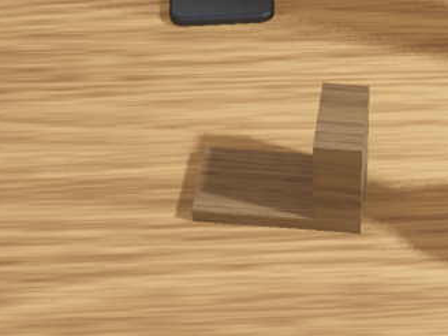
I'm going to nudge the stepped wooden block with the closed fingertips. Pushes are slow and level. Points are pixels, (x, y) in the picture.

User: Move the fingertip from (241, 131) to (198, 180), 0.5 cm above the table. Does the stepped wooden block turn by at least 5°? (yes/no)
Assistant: yes
